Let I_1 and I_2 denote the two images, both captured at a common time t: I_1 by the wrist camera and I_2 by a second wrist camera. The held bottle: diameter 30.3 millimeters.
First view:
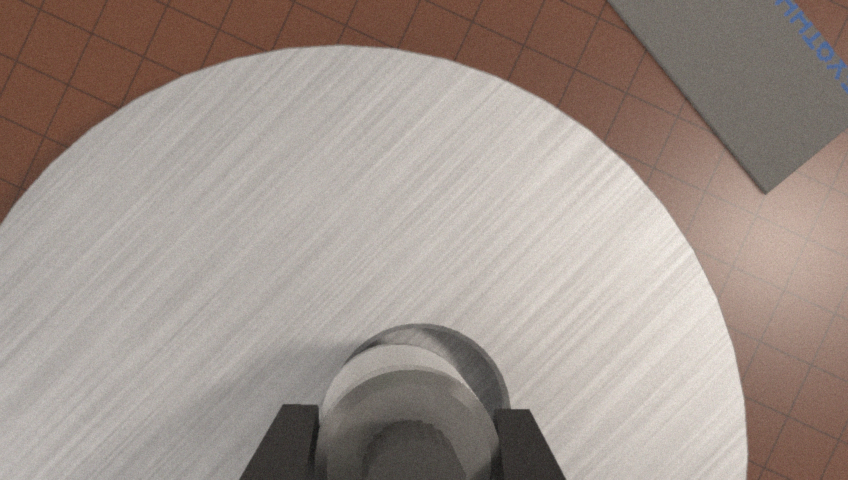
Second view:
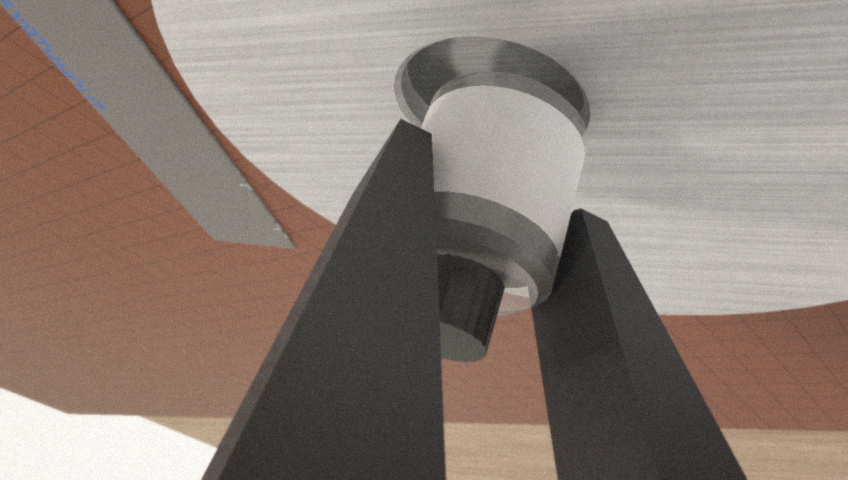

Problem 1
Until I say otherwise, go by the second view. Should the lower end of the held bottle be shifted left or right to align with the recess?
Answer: Left
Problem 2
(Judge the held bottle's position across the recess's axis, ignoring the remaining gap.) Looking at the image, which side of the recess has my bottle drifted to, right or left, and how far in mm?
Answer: Right, 4.2 mm
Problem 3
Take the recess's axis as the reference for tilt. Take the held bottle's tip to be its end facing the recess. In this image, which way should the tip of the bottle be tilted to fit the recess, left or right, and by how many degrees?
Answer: Left, 4 degrees
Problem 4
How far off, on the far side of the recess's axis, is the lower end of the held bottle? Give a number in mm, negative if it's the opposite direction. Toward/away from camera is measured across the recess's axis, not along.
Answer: 1.8
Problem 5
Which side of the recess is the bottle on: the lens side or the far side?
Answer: the far side
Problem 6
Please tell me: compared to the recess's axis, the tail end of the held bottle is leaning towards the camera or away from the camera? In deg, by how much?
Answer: Towards, 2°
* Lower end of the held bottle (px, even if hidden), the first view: x=397, y=415
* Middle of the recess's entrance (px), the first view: x=419, y=414
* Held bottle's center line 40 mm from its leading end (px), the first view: x=412, y=477
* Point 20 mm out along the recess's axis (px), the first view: x=421, y=439
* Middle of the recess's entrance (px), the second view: x=489, y=106
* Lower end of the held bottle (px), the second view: x=509, y=121
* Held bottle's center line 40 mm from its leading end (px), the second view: x=452, y=305
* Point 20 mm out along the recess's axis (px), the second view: x=468, y=195
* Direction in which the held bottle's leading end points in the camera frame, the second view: [0.29, -0.83, 0.47]
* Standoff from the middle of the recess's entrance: 1.1 mm
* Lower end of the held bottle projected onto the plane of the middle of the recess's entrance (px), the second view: x=510, y=116
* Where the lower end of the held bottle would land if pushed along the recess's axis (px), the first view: x=397, y=414
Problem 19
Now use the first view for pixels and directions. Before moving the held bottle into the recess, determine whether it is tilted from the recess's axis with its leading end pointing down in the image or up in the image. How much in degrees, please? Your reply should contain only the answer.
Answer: 0°
